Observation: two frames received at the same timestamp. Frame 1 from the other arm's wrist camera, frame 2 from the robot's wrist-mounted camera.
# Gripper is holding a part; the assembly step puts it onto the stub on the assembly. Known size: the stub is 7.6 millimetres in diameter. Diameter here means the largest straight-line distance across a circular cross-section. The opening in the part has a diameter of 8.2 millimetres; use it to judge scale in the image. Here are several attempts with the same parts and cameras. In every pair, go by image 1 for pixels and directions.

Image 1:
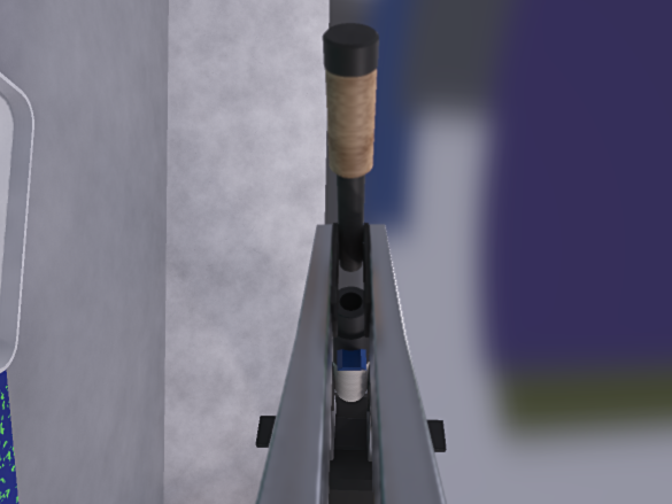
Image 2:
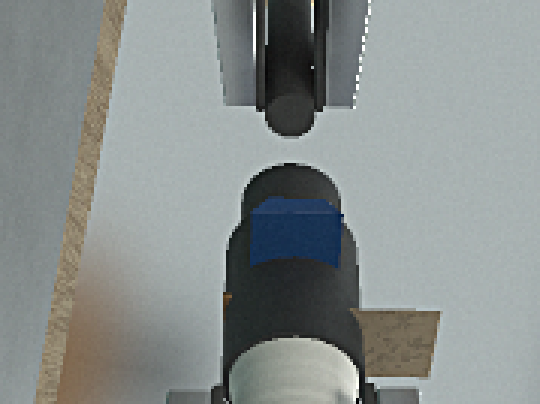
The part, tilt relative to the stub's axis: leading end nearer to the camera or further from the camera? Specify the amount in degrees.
0 deg

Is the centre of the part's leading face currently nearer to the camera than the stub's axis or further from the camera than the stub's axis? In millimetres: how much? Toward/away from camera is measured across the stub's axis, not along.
0.0 mm

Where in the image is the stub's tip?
x=350, y=262

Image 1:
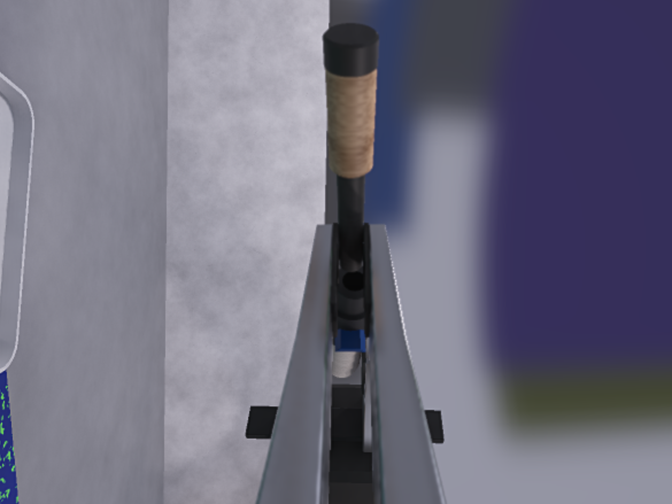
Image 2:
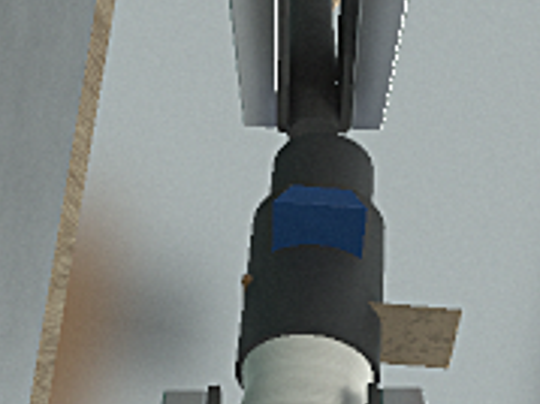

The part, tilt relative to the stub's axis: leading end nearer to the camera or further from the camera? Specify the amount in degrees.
5 deg nearer

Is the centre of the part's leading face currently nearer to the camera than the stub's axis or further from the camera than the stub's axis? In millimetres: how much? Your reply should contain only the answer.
1.0 mm nearer

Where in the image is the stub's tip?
x=350, y=262

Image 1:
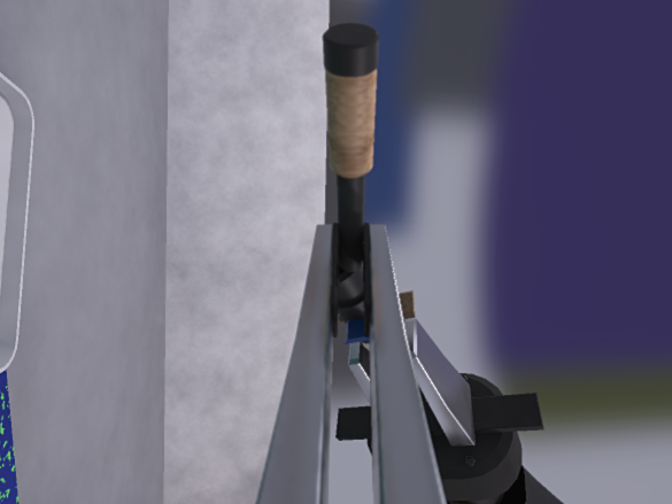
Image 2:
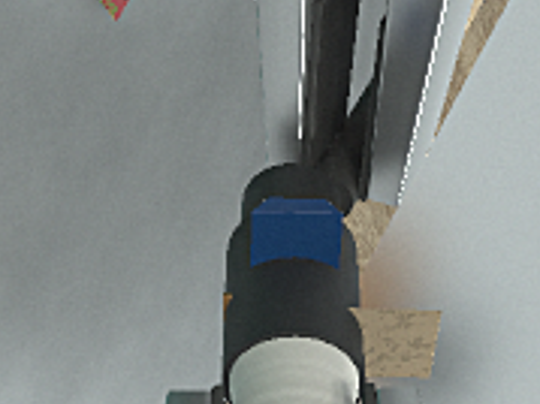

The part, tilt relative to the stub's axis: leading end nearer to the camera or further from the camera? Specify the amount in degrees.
2 deg further

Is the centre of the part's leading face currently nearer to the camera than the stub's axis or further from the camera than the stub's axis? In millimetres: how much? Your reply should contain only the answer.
0.8 mm further

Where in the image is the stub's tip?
x=350, y=262

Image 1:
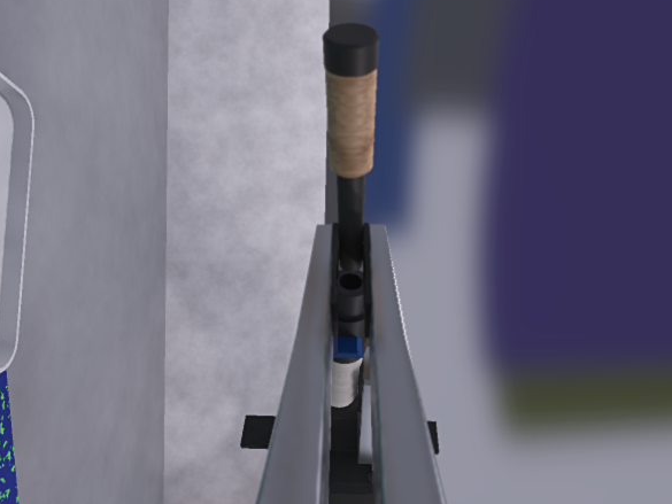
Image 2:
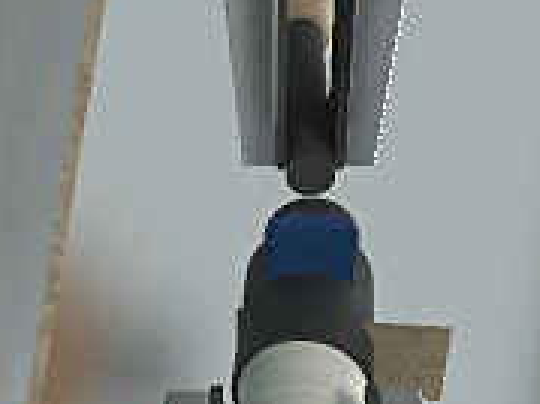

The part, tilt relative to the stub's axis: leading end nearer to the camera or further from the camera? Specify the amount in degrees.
8 deg further

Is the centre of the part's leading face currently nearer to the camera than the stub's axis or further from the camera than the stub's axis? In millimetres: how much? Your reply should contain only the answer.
2.0 mm further

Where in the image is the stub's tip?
x=350, y=262

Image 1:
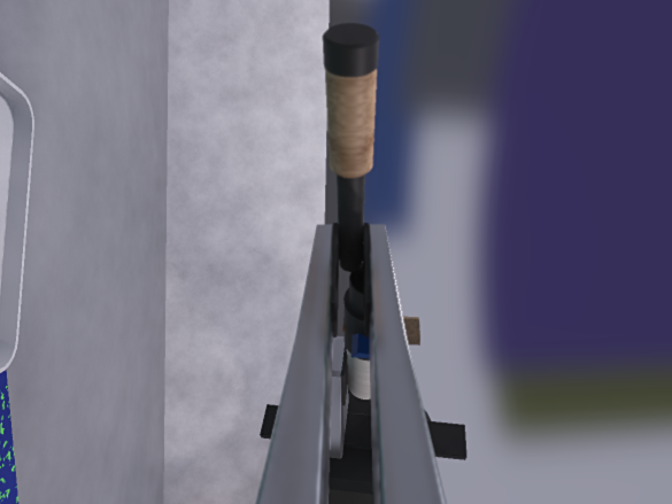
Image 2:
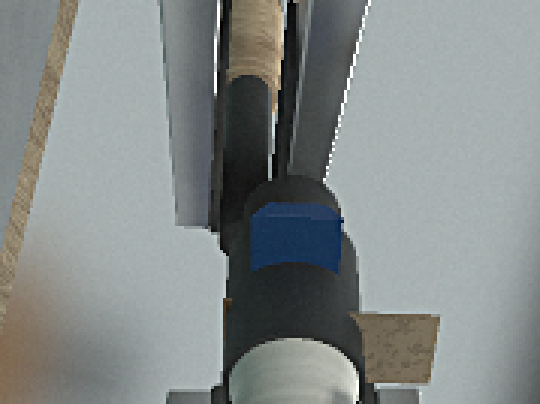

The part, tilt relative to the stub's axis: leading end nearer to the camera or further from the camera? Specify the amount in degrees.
2 deg further

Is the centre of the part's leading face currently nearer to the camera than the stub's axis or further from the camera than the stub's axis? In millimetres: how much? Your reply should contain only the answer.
5.6 mm nearer

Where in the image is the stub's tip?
x=350, y=262
